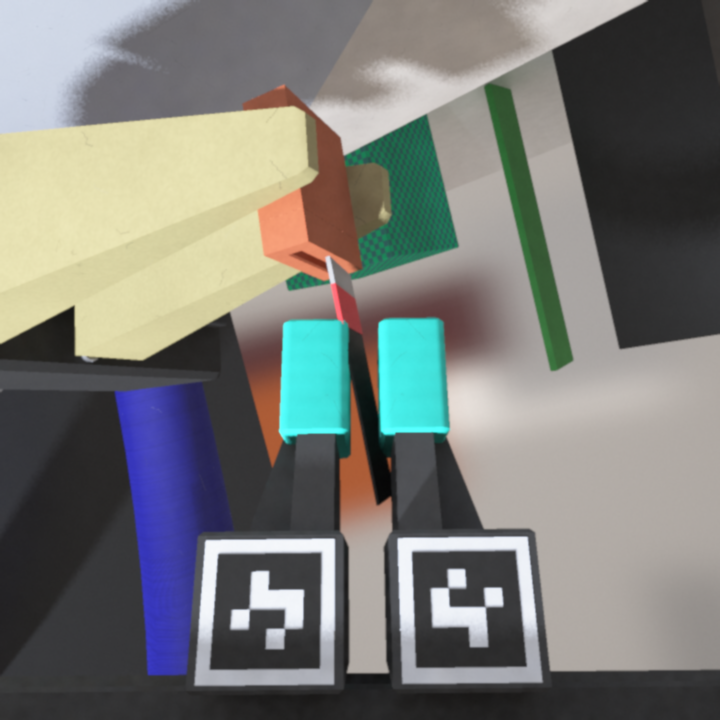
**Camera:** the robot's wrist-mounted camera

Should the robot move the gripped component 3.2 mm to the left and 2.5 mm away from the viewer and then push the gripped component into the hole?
No. Tilt the gripped component's back end 2° to the left, pivoting on its tip. Twist it 11° anticlockwise, as seen from its back end. Then make that move, and guide it straight in.
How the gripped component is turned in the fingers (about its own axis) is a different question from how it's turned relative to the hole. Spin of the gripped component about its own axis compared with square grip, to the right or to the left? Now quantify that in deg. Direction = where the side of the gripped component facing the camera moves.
Left, 13°
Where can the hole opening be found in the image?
[316, 263]
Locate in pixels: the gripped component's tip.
[338, 266]
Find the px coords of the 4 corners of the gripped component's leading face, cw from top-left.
[325, 256], [329, 255], [350, 274], [346, 275]
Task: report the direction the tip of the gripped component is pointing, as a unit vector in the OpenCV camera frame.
[-0.20, -0.97, 0.14]
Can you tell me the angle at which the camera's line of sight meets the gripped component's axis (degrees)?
73°
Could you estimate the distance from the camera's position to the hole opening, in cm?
9.5 cm
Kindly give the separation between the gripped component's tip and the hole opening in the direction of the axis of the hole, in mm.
1.9 mm
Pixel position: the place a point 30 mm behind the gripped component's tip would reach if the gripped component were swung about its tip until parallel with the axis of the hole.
[370, 465]
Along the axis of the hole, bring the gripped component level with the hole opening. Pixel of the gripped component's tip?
[336, 254]
